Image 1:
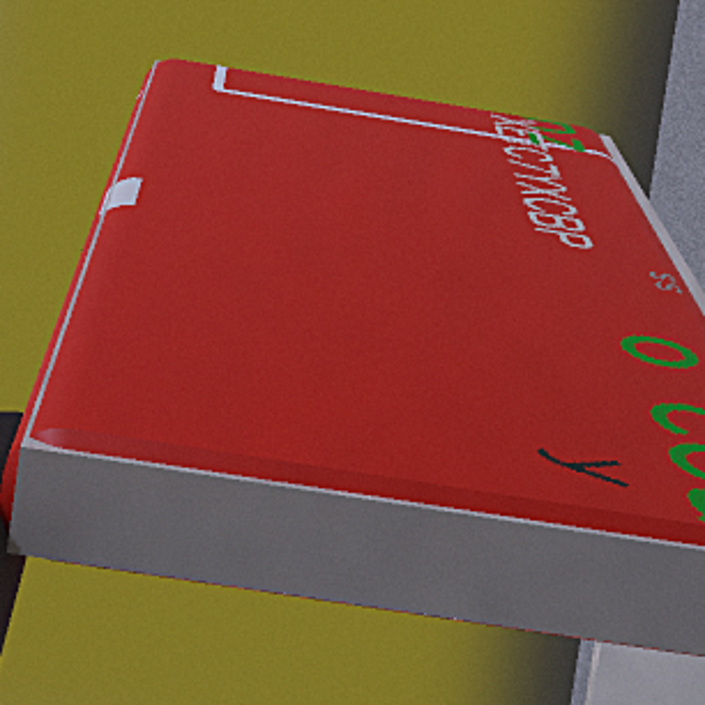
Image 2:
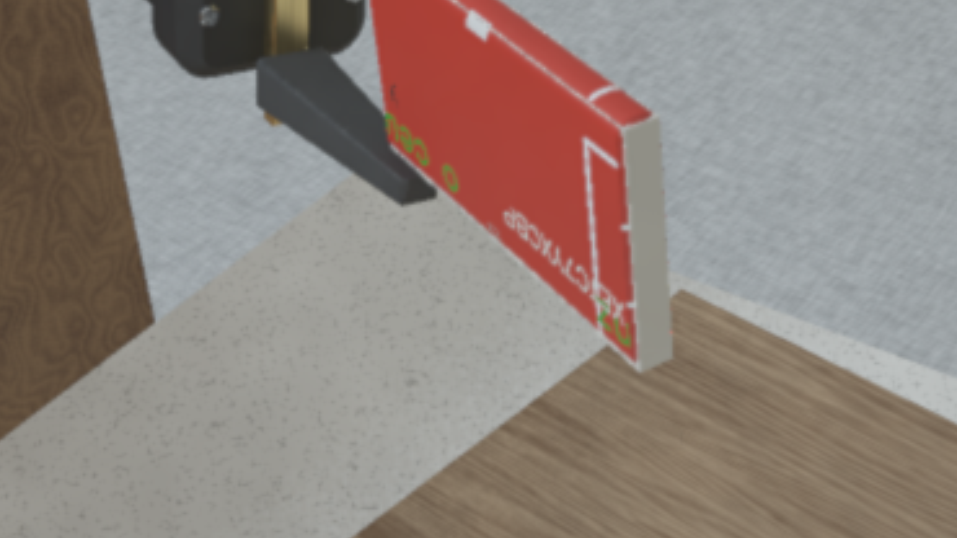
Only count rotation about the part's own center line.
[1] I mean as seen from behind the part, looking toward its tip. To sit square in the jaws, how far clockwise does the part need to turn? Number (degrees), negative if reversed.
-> -9.9

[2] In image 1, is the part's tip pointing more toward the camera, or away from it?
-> Away

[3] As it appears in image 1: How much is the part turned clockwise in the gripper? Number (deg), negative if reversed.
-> 9.9

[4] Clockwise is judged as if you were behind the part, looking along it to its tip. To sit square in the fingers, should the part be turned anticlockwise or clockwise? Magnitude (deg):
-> Anticlockwise, 9.9 degrees
